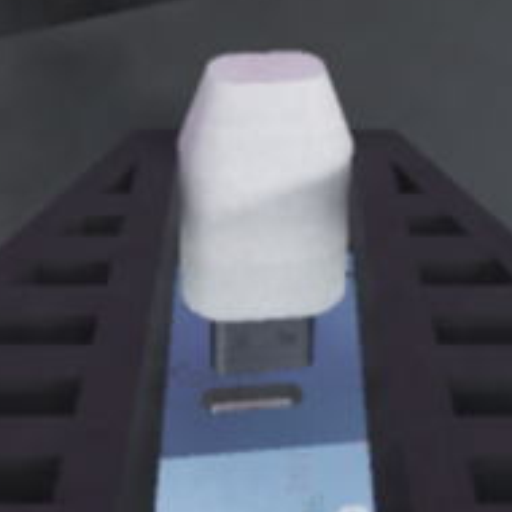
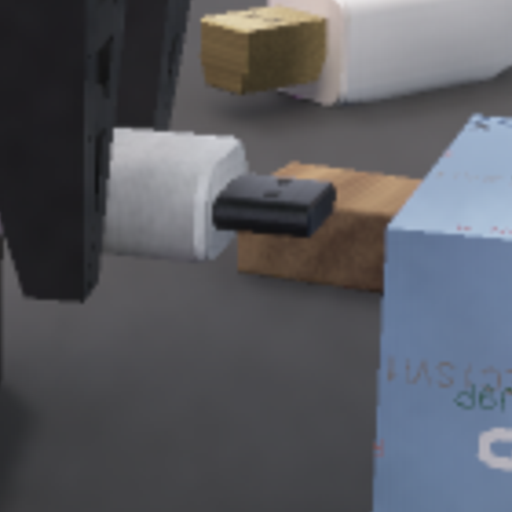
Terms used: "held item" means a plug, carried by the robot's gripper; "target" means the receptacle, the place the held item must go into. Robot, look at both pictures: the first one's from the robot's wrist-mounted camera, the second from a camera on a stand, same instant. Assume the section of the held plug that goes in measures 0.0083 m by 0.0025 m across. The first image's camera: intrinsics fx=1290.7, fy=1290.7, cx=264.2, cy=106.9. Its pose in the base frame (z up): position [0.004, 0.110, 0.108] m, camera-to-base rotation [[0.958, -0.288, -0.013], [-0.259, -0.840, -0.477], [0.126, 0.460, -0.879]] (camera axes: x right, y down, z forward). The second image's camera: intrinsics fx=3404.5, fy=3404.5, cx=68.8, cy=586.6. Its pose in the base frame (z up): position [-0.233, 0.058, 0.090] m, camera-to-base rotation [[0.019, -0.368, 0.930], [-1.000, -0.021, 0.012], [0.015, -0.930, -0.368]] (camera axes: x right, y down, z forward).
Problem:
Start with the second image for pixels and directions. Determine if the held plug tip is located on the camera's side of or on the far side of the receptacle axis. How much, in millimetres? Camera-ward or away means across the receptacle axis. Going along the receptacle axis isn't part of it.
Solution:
0.8 mm to the camera's side
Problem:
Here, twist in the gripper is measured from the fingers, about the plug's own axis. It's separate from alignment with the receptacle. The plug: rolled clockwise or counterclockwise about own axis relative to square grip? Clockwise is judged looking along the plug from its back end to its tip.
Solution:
counterclockwise
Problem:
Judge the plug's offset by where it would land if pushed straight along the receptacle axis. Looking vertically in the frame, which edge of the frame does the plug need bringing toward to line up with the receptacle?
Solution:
The bottom edge
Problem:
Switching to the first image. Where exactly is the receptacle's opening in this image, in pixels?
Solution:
(252, 396)
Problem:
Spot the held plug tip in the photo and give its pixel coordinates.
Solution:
(262, 363)
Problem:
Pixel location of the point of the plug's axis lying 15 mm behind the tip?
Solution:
(264, 203)
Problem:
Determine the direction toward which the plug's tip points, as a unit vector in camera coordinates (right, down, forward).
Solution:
[-0.01, 0.89, 0.46]
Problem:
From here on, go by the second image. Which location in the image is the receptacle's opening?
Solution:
(415, 277)
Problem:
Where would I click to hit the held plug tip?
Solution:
(323, 209)
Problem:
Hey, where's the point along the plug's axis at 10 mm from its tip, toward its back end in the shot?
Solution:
(184, 197)
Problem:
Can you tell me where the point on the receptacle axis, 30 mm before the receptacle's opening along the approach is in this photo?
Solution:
(1, 237)
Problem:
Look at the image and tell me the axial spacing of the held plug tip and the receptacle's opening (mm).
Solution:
6.8
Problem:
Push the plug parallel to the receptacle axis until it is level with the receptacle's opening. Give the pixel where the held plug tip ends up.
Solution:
(419, 218)
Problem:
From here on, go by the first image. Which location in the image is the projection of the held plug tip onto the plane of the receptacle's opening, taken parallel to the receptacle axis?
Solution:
(262, 429)
